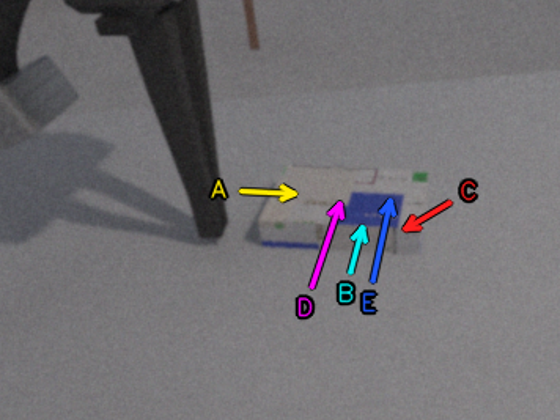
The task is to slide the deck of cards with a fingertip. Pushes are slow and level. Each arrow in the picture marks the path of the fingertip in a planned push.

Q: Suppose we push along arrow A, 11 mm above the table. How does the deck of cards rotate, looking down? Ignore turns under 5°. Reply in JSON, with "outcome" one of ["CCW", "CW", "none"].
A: {"outcome": "none"}
